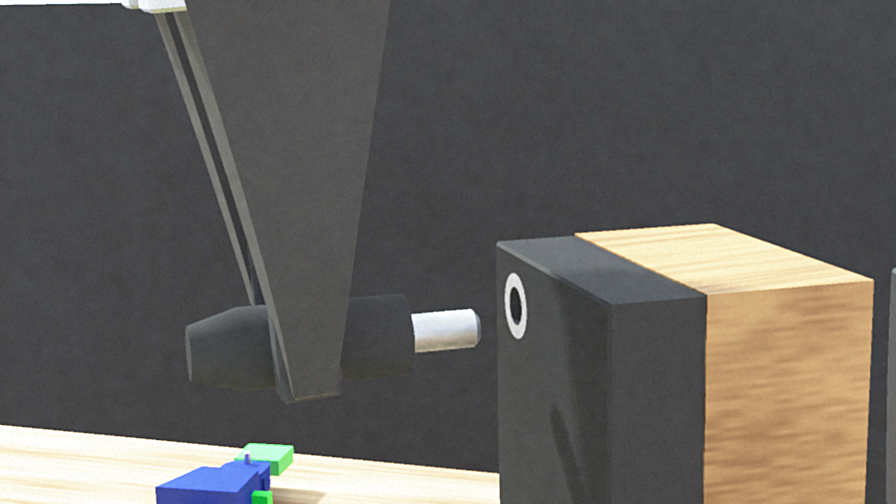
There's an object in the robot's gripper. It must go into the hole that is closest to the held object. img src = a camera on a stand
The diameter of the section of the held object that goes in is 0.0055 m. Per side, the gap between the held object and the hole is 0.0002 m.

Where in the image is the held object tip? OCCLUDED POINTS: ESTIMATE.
(477, 327)
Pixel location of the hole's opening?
(515, 305)
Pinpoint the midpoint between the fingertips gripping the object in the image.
(298, 376)
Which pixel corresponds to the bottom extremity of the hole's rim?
(517, 325)
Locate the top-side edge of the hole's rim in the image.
(514, 286)
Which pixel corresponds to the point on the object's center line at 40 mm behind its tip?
(202, 352)
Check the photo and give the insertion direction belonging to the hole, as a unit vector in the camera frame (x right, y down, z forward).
[0.96, -0.07, 0.27]
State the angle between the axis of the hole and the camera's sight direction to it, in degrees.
72°
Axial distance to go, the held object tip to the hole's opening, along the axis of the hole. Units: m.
0.0077 m
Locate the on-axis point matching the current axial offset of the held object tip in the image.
(467, 310)
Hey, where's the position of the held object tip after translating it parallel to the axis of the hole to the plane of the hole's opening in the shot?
(526, 323)
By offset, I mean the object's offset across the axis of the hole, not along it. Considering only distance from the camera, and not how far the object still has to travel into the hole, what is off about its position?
It is too close to the camera
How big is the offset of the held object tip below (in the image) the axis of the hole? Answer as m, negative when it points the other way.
0.0027
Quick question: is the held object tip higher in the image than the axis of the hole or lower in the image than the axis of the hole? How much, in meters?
Lower, 0.0027 m
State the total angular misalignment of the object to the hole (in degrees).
0°
